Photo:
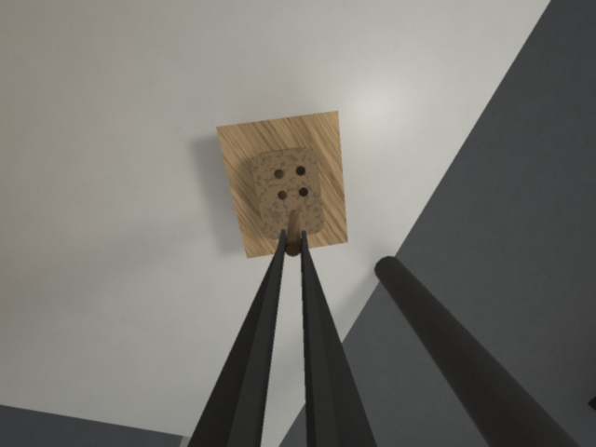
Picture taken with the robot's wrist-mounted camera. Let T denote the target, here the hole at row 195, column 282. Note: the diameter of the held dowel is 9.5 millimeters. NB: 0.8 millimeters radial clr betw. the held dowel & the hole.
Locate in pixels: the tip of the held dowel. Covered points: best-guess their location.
[294, 214]

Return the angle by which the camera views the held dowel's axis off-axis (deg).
14°

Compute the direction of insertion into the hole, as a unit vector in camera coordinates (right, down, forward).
[-0.09, -0.30, 0.95]

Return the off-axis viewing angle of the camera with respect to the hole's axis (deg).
13°

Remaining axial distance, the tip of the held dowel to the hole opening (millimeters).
Hard to tell from nearly end-on: about 50 to 77 mm. A look from the side would settle it.

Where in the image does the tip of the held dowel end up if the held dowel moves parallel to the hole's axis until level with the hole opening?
[291, 198]

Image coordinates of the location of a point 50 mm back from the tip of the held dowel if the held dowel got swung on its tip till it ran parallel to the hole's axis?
[298, 236]

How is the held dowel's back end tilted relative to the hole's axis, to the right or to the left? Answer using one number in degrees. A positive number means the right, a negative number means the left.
-4

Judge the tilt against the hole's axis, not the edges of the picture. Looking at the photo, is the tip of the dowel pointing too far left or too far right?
It's pointing too far right.

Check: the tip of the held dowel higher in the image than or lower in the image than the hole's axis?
lower

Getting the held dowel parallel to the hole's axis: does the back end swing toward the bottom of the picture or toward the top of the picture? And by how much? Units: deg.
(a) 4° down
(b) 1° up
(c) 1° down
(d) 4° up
a
